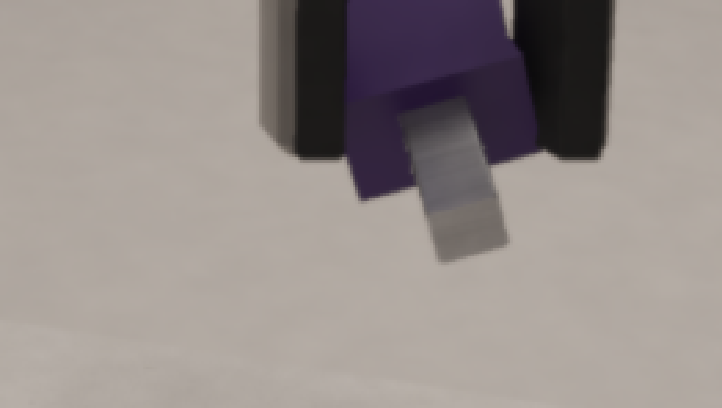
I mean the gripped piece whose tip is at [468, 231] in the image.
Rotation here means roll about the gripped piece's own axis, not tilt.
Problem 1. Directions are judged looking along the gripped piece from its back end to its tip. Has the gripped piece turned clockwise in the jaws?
yes
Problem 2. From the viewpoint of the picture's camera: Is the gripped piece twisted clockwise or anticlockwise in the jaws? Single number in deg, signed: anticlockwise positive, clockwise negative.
20
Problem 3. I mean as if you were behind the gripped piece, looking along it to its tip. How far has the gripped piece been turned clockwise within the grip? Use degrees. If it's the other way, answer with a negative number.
20
